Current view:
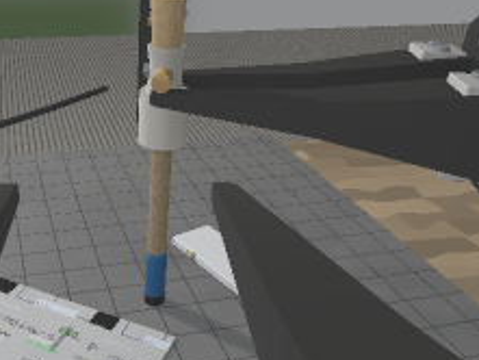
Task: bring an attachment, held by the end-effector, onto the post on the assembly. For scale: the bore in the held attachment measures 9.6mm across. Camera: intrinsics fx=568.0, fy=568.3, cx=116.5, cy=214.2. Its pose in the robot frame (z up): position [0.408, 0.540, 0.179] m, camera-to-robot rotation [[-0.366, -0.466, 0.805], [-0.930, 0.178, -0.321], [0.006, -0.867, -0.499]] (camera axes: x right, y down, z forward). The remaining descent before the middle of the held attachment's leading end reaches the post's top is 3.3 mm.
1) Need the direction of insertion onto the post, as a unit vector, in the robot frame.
[0.00, 0.00, -1.00]
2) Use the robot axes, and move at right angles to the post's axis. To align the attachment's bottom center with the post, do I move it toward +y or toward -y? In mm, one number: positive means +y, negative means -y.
-0.1
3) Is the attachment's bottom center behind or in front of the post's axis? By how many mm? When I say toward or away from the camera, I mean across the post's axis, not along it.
Unclear from this view: somewhere between 4.0 mm in front and 6.0 mm behind. I'd look again from closer, or from another side.
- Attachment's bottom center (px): [162, 141]
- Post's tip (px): [161, 148]
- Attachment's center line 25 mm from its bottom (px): [164, 84]
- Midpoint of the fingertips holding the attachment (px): [152, 87]
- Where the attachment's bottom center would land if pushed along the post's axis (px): [161, 148]
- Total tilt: 0 degrees
